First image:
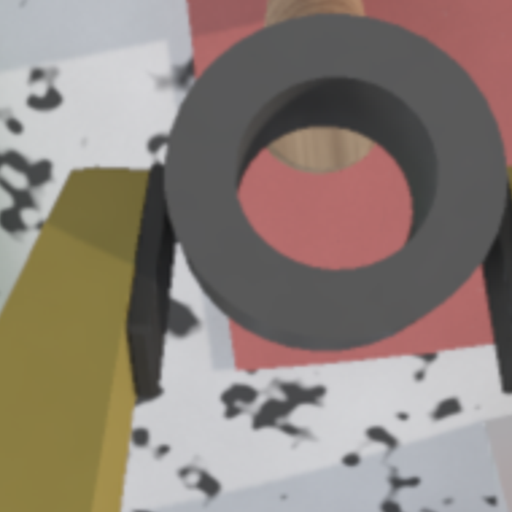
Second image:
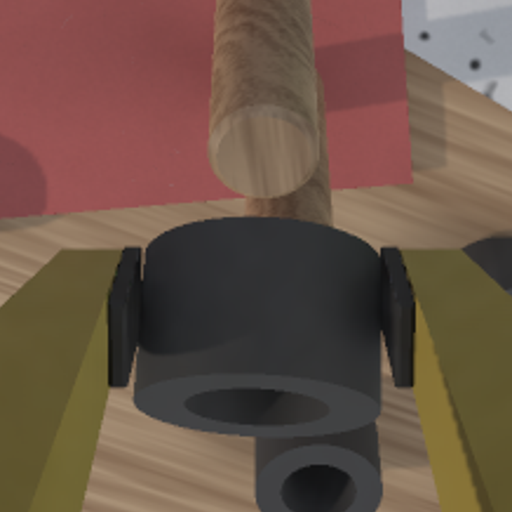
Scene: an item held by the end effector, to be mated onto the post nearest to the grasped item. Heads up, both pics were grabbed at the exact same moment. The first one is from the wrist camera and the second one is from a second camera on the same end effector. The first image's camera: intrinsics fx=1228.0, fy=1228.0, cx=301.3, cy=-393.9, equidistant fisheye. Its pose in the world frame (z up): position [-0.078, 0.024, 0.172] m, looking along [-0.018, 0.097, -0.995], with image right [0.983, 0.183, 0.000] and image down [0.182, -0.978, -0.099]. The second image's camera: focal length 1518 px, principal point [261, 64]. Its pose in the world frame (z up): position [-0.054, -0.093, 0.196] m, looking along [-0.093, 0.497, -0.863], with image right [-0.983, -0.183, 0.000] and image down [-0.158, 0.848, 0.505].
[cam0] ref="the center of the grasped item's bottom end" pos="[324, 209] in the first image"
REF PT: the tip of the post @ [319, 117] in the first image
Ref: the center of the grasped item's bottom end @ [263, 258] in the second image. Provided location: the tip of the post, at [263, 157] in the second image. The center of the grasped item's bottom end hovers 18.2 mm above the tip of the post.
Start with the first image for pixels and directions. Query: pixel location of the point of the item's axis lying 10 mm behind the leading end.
[333, 182]
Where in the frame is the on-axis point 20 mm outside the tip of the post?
[323, 202]
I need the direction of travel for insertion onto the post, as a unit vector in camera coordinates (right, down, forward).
[0.00, 0.10, 1.00]
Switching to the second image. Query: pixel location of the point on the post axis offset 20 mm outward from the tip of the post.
[264, 281]
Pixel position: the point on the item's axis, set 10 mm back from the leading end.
[258, 367]
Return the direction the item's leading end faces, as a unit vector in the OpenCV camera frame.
[0.04, -0.89, 0.45]
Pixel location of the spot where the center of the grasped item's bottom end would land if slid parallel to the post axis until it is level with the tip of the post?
[263, 146]
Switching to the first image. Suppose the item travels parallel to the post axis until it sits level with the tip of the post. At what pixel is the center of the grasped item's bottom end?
[320, 130]
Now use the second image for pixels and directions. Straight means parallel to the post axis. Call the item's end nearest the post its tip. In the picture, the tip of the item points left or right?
right
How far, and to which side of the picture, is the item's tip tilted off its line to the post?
2° to the right
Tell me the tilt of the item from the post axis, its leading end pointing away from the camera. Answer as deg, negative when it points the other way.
-33
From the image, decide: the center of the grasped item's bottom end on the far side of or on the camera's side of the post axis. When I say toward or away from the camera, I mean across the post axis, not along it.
Camera's side
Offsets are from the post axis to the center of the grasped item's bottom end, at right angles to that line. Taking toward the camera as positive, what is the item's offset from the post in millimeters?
1.3 mm
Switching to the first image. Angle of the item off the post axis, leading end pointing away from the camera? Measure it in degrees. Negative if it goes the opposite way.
33
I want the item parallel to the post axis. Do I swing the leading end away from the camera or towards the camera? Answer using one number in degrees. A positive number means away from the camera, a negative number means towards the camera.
-33
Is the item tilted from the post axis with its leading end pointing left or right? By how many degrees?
Left, 4°
